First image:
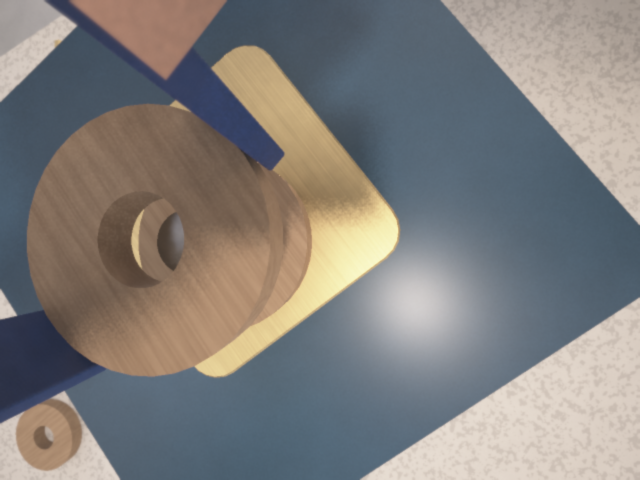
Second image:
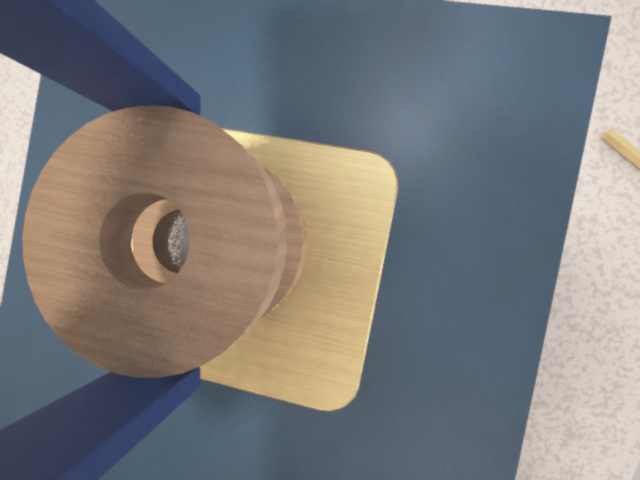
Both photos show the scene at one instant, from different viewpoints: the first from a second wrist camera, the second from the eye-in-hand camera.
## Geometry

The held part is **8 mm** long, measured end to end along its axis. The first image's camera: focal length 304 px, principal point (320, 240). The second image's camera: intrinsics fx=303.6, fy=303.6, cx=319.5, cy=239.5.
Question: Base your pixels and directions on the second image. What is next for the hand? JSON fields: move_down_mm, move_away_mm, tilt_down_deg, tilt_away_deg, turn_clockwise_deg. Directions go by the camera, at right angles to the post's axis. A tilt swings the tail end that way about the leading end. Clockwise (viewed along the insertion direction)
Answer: {"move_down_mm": 0.1, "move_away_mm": 0.7, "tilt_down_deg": 0, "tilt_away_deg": 1, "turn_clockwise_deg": 0}
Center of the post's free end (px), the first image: (186, 242)
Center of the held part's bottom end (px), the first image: (169, 240)
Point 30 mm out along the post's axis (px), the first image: (43, 242)
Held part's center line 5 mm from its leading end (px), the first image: (151, 239)
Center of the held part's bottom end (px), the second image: (170, 241)
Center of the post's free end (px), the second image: (182, 241)
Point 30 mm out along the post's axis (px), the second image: (41, 241)
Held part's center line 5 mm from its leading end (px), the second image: (154, 240)
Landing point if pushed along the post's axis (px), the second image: (185, 241)
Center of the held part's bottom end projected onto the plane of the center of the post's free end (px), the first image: (184, 240)
